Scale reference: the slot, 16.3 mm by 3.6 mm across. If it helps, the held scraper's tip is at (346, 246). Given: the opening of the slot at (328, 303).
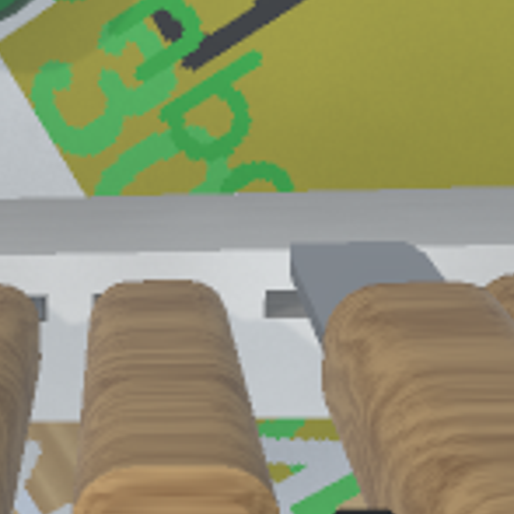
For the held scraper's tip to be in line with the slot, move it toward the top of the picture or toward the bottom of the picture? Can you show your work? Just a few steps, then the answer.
Tip at (346, 246), slot at (328, 303)
Gap along the axis ≈ 18.7 mm
Pushed straight in, it lands at (327, 219)
Its miss has a component of 83.8 px toward the top of the picture
Scale that way ≈ 7.85 px/mm
Offset = 83.8 / 7.85 = 10.7 mm
Final answer: Down
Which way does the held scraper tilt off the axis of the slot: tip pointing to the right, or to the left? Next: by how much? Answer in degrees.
Left, 1°
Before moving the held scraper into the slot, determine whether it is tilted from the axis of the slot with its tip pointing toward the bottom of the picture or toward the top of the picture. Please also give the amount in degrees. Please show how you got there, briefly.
Tip at (346, 246)
50 mm back along its center line: (429, 385)
If it were straight, that would be at (420, 352)
The difference has a component of 32.5 px toward the bottom of the picture
At about 11.24 px/mm, that's 32.5 / 11.24 = 2.9 mm
Its rear end leans asin(2.9 / 50) = 3° that way, so its tip points toward the top of the picture
Final answer: Up, 3°
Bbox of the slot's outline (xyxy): [264, 287, 393, 318]
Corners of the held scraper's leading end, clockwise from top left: (290, 243), (403, 240), (402, 249), (290, 252)
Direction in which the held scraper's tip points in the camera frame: [0.06, -0.42, 0.90]
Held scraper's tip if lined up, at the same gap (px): (347, 337)
